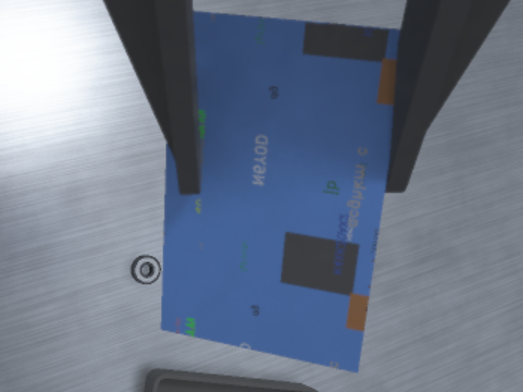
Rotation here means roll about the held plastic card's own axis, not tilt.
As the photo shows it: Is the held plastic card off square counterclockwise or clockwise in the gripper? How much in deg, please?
Clockwise, 17 degrees
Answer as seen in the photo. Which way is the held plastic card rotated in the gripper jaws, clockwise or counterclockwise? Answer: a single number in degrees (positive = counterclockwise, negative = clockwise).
-17
